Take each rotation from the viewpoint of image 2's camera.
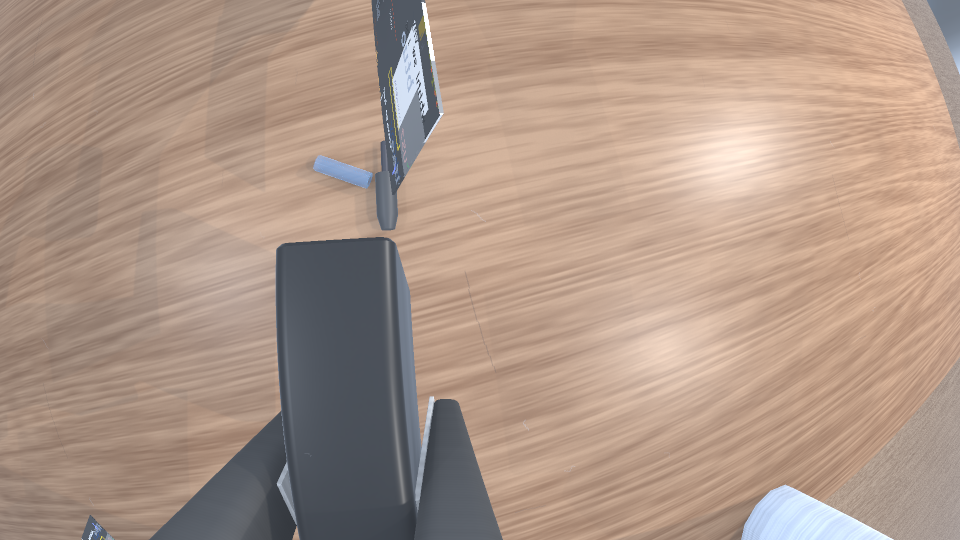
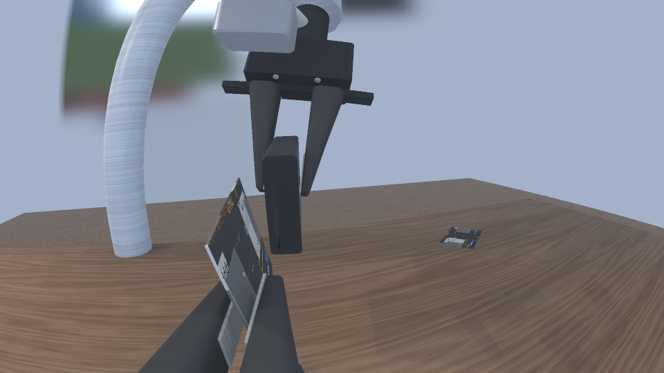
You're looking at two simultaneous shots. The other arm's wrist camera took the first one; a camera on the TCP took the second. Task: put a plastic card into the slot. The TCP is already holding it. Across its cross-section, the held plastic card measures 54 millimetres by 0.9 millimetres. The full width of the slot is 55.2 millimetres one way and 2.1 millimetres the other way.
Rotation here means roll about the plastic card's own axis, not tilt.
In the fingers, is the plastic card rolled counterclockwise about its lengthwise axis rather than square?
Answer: Yes

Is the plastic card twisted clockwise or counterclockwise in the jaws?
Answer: Counterclockwise

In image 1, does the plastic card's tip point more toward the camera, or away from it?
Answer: Toward
